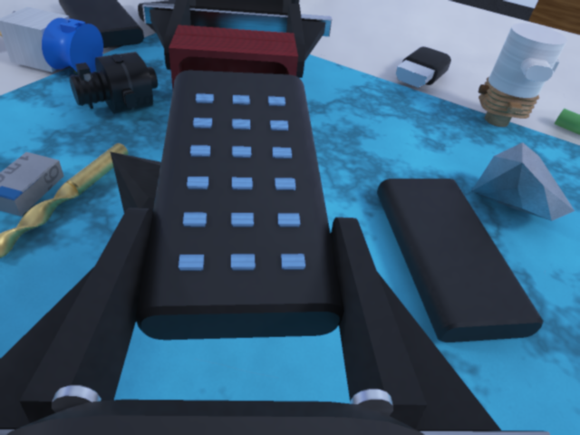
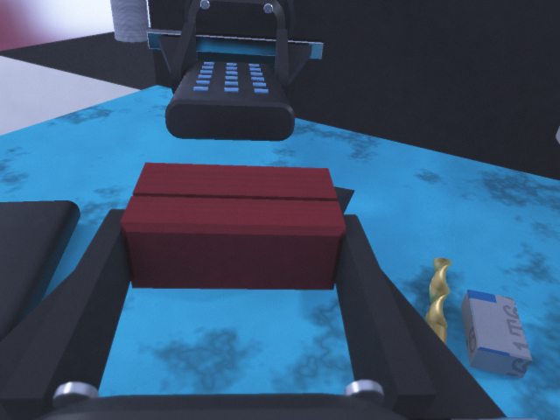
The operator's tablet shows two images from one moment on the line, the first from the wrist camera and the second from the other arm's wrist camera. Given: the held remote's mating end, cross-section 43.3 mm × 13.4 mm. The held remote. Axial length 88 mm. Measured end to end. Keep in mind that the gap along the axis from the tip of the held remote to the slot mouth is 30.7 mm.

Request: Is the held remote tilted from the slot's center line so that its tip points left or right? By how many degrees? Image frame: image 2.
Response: 2 degrees right

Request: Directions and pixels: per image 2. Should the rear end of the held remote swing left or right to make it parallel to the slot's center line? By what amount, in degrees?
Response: 2 degrees right

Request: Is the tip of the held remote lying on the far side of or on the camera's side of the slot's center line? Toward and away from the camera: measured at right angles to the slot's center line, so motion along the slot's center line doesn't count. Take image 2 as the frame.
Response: camera's side

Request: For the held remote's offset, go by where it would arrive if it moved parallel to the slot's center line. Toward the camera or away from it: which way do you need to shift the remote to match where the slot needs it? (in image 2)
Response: Away

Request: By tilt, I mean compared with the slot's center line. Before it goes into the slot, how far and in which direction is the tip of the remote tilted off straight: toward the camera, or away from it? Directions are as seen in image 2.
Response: 8° toward the camera

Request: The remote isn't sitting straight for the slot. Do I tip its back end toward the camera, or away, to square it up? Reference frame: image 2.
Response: Toward

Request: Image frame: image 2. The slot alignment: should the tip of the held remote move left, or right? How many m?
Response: 0.0037 m right

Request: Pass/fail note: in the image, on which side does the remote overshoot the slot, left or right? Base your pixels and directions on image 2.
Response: Left
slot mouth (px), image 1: (234, 77)
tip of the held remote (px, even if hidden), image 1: (240, 88)
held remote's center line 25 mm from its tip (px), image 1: (240, 134)
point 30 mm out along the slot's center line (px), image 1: (230, 112)
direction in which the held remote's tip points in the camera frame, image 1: [-0.08, -0.76, 0.65]
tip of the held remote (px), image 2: (231, 121)
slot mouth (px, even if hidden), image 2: (238, 196)
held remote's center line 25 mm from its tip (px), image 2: (231, 104)
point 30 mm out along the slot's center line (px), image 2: (240, 148)
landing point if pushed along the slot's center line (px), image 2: (226, 167)
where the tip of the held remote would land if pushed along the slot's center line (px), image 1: (242, 54)

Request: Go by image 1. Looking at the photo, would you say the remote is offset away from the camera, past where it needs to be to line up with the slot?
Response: No

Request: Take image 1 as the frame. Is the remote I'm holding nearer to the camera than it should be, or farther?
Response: It's nearer than it should be.
